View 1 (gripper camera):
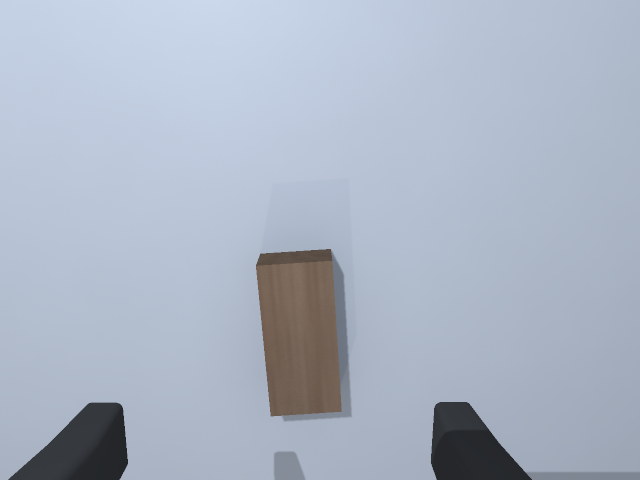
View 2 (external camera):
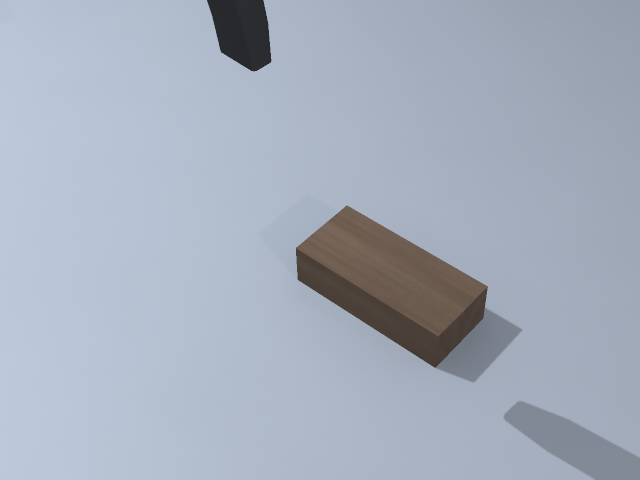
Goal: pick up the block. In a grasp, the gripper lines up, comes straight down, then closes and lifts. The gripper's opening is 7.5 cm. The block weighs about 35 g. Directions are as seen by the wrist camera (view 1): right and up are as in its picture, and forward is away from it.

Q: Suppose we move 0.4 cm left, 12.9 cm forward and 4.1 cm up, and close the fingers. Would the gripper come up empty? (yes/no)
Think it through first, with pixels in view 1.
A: Open fingertips: (215, 254) and (369, 254)
Their height above the table: 0.6 cm
Way in: clear.
The fingers overlap it by 1.6 cm from their tips.
Width at the pads: 3.5 cm
Once gripped, the pads press on it head-on.
Weight: about 35 g
Center of mass: (300, 332), 3.6 cm horizontally from the middle of where it's gripped
The pads can hold that.
Answer: no

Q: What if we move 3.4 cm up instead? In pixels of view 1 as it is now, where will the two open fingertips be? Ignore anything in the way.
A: (125, 297) and (432, 297)
